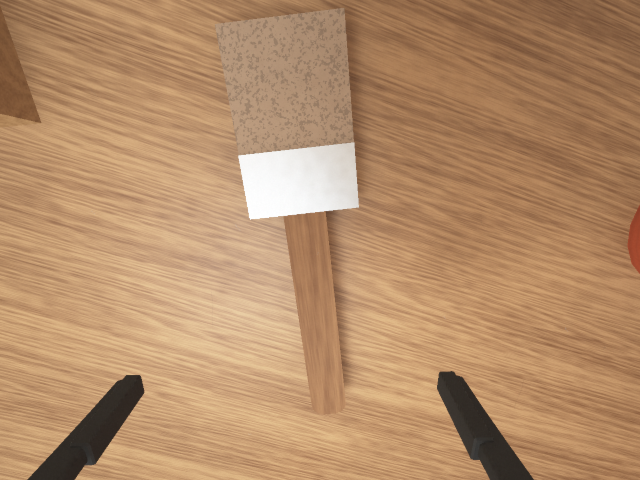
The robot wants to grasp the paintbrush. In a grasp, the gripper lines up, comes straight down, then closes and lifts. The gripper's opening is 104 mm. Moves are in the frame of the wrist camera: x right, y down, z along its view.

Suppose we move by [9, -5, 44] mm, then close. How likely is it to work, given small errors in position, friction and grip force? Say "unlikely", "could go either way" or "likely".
likely

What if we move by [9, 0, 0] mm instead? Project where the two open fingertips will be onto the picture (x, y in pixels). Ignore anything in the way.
[169, 383] and [463, 379]

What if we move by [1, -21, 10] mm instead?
[160, 317] and [428, 314]

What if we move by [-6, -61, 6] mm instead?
[137, 211] and [415, 208]

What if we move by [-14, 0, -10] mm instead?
[83, 397] and [406, 393]

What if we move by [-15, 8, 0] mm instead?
[100, 406] and [394, 403]

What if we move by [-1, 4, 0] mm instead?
[140, 394] and [433, 390]
